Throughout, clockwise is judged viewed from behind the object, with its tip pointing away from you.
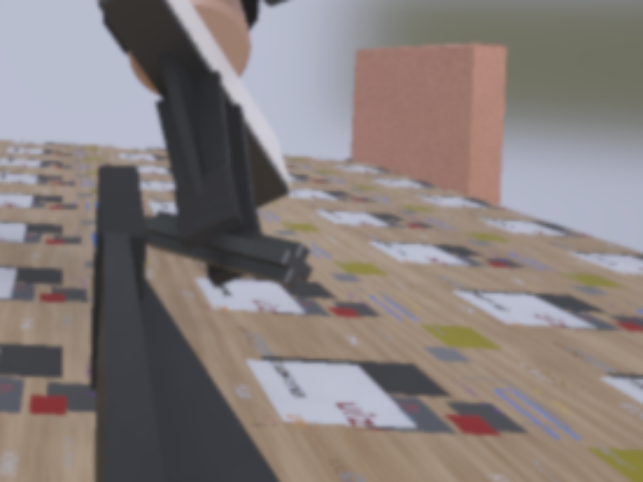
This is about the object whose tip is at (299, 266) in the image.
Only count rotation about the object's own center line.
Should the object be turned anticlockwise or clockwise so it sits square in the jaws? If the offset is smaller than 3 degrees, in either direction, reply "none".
anticlockwise
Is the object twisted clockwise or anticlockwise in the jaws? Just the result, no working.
clockwise
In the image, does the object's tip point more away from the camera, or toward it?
toward
